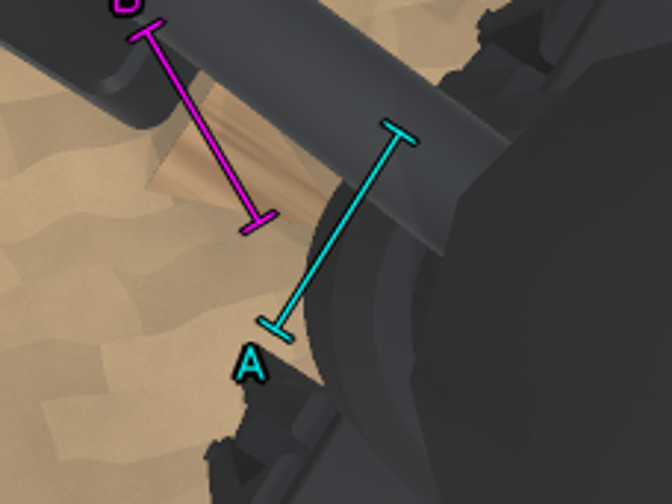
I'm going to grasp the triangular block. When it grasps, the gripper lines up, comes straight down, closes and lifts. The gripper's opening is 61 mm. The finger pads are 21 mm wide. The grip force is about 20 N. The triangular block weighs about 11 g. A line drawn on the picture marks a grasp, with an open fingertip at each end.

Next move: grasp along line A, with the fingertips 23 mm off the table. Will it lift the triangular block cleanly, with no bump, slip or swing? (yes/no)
no
